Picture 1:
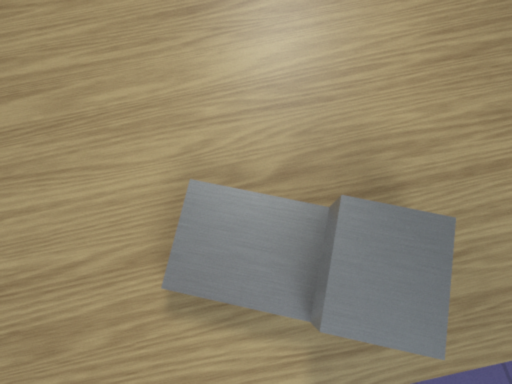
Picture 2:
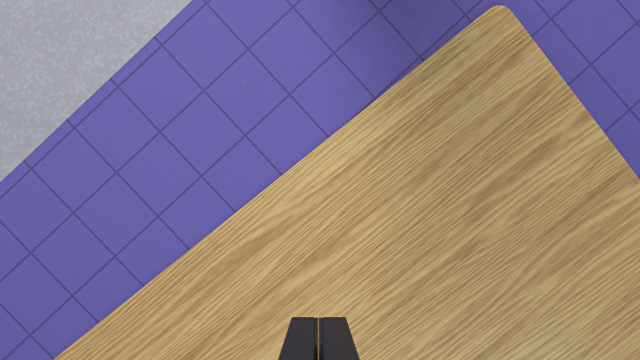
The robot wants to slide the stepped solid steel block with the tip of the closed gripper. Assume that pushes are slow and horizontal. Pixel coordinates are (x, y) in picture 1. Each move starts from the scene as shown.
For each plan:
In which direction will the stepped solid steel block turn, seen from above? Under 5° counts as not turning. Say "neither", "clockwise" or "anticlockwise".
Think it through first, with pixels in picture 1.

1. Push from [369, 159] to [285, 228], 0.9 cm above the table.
Center of mass: [328, 263]
Looking along the push, its line passes 2.7 cm right of the center of mass.
Pushing on the right turns it counterclockwise.
Answer: anticlockwise

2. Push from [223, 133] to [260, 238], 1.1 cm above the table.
Center of mass: [328, 263]
Looking along the push, its line passes 2.7 cm right of the center of mass.
Pushing on the right turns it counterclockwise.
Answer: anticlockwise
